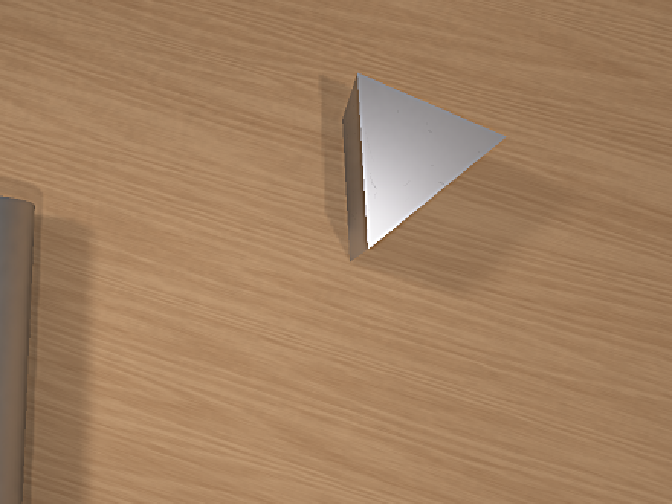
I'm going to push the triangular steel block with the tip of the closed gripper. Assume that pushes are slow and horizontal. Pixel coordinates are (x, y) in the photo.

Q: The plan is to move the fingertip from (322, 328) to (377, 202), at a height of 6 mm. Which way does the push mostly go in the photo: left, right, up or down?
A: up

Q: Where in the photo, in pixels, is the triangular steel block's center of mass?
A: (396, 168)

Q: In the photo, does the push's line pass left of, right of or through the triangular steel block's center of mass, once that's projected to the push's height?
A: Through it

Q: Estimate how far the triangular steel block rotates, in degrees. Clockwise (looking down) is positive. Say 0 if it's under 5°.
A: 0
